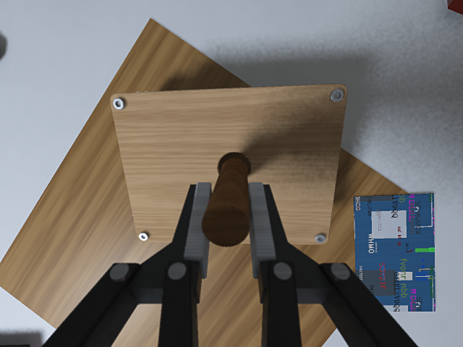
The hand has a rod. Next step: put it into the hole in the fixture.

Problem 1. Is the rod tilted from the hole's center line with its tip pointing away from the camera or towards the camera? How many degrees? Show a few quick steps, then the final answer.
Tip at (234, 170)
50 mm back along its center line: (227, 214)
If it were straight, that would be at (226, 214)
The difference has a component of 0.2 px away from the camera
At about 2.67 px/mm, that's 0.2 / 2.67 = 0.1 mm
Its rear end leans asin(0.1 / 50) = 0° that way
=> 0 degrees
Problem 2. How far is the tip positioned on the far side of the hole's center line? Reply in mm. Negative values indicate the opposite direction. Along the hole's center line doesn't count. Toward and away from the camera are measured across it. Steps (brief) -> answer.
Tip at (234, 170), hole at (234, 168)
Gap along the axis ≈ 1.2 mm
Pushed straight in, it lands at (234, 170)
Its miss has a component of 1.9 px away from the camera
Scale that way ≈ 1.71 px/mm
Offset = 1.9 / 1.71 = 1.1 mm
=> 1.1
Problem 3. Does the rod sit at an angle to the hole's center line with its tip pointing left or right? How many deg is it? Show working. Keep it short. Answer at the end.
Tip at (234, 170)
50 mm back along its center line: (227, 214)
If it were straight, that would be at (226, 214)
The difference has a component of 0.8 px right
At about 3.0 px/mm, that's 0.8 / 3.0 = 0.3 mm
Its rear end leans asin(0.3 / 50) = 0° that way
=> 0 degrees
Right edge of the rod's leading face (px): (247, 173)
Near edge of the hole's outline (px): (237, 152)
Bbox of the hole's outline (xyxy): [218, 152, 250, 183]
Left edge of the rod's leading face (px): (221, 168)
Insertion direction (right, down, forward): [0.07, -0.32, 0.95]
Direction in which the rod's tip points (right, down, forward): [0.07, -0.32, 0.95]
